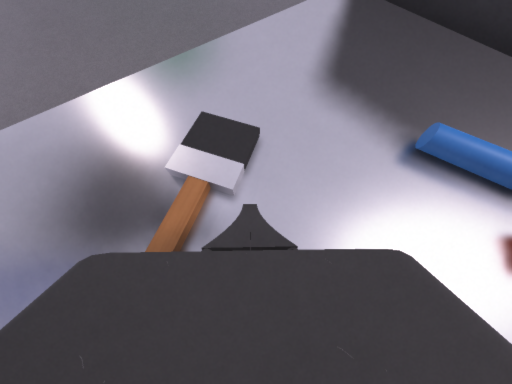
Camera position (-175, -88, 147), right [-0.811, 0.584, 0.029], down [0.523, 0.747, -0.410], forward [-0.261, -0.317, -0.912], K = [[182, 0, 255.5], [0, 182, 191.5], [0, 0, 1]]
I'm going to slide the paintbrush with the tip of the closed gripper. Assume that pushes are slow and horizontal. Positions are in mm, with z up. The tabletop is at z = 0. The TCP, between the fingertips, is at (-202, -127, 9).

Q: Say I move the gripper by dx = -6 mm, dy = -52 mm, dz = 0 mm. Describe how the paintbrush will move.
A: It slides, and turns counterclockwise by about 15° (seen from above).
